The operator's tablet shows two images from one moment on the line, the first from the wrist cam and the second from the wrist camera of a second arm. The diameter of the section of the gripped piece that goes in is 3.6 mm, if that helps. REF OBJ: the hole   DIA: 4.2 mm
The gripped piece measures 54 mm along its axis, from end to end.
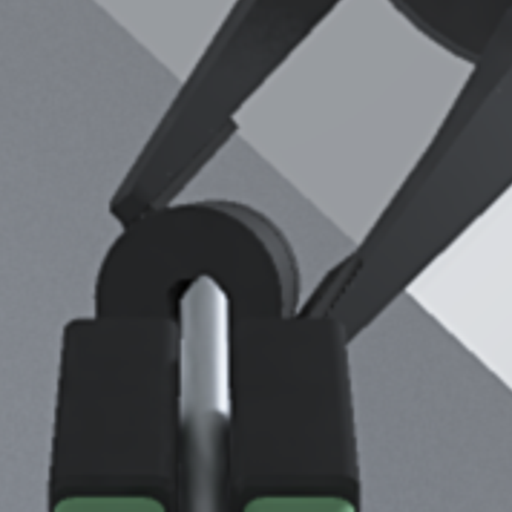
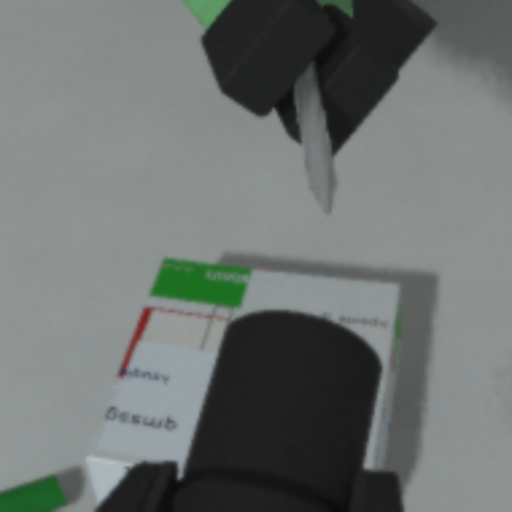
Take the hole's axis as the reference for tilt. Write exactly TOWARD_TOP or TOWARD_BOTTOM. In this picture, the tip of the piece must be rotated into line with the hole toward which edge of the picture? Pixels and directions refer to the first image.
TOWARD_BOTTOM

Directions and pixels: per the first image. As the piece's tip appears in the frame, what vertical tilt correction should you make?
Tip tilted down

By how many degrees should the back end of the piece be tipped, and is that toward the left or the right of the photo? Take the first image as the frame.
6°, toward the left.

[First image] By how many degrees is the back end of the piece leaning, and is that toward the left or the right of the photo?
6°, toward the right.

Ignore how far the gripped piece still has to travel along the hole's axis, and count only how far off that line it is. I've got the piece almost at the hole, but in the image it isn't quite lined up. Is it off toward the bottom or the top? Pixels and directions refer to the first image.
top

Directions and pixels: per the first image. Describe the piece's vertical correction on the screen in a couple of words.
Move it down

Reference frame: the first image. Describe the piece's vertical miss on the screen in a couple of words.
Too far up

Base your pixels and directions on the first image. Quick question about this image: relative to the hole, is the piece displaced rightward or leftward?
It's displaced rightward.

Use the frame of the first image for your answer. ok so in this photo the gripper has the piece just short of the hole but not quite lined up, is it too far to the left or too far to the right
too far to the right

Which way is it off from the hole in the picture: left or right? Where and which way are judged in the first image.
Right
